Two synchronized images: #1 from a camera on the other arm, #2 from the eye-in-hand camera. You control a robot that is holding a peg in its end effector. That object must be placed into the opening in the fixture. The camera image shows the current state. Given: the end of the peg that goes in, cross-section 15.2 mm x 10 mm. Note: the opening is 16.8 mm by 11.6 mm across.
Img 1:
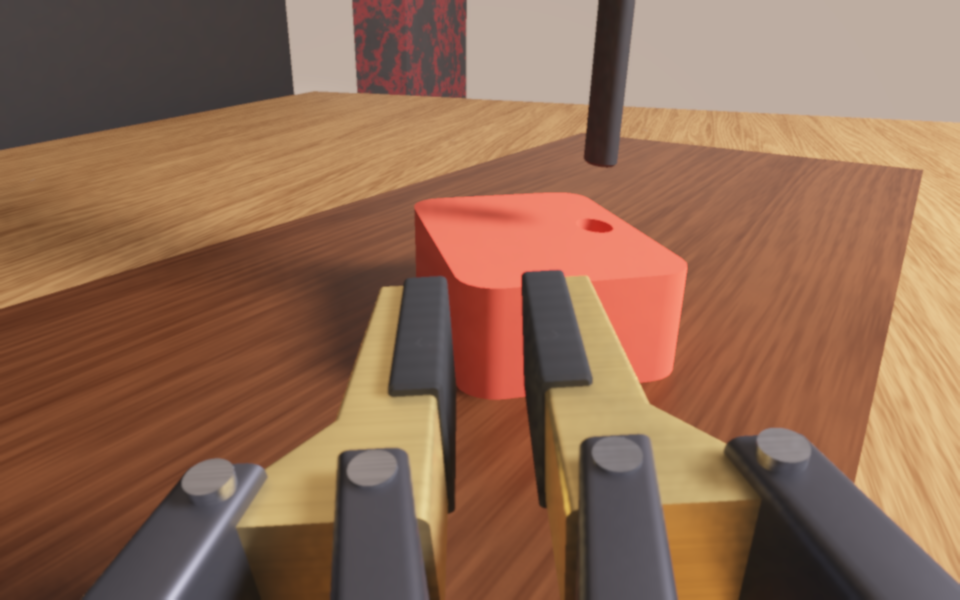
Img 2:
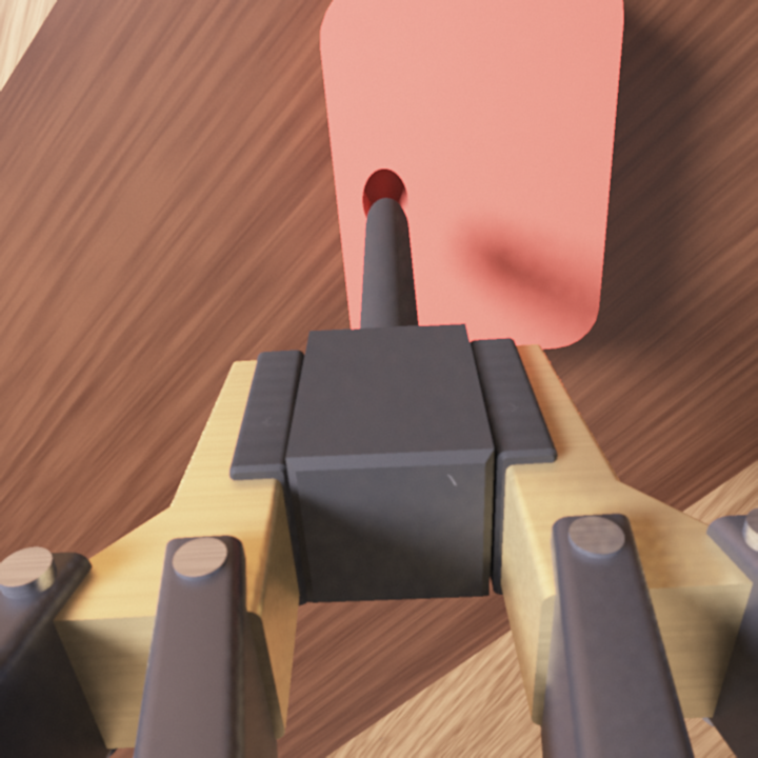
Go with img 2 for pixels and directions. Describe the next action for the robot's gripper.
It's lined up and straight, so slide it straight in.
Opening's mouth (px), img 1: (594, 225)
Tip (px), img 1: (599, 163)
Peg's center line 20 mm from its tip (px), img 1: (606, 100)
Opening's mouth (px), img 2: (385, 201)
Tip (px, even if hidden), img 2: (387, 229)
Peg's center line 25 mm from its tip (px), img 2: (388, 272)
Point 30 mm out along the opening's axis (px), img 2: (389, 243)
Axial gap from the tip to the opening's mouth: 21.0 mm
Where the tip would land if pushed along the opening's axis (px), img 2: (384, 202)
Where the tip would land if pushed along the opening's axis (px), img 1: (594, 225)

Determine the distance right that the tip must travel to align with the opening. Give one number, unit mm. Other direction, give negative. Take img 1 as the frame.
-0.1

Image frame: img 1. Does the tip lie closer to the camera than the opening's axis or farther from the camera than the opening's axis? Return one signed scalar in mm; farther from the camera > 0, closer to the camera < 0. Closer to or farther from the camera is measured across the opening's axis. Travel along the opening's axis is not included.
+0.1
